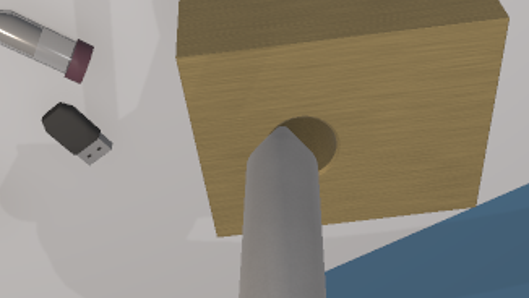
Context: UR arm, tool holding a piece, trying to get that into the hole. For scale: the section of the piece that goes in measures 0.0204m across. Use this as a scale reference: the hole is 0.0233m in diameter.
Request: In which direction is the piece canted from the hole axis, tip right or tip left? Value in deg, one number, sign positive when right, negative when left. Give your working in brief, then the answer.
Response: Tip at (282,133)
50 mm back along its center line: (282,245)
If it were straight, that would be at (296,249)
The difference has a component of 13.6 px left
At about 3.96 px/mm, that's 13.6 / 3.96 = 3.4 mm
Its back end leans asin(3.4 / 50) = 4° that way, so its tip points right
Final answer: +4

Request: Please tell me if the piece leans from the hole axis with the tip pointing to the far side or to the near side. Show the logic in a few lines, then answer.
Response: Tip at (282,133)
50 mm back along its center line: (282,245)
If it were straight, that would be at (296,249)
The difference has a component of 5.2 px to the near side
At about 2.84 px/mm, that's 5.2 / 2.84 = 1.8 mm
Its back end leans asin(1.8 / 50) = 2° that way, so its tip points to the far side
Final answer: Far side

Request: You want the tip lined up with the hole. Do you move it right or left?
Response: Right

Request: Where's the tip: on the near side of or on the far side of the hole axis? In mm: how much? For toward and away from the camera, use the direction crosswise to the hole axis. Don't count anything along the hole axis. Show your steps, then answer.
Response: Tip at (282,133), hole at (302,149)
Gap along the axis ≈ 12.2 mm
Pushed straight in, it lands at (279,110)
Its miss has a component of 41.6 px to the near side
Scale that way ≈ 2.64 px/mm
Offset = 41.6 / 2.64 = 15.8 mm
Final answer: Near side, 15.8 mm

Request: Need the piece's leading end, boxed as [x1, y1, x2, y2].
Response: [273, 126, 290, 140]

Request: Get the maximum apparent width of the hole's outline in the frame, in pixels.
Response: 70 px

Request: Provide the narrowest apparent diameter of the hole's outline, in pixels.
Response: 58 px

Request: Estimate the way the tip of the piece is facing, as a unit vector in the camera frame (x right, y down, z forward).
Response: [-0.01, -0.75, 0.67]

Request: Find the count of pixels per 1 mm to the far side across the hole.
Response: 2.5

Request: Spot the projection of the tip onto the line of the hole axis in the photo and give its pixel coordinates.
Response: (305,172)
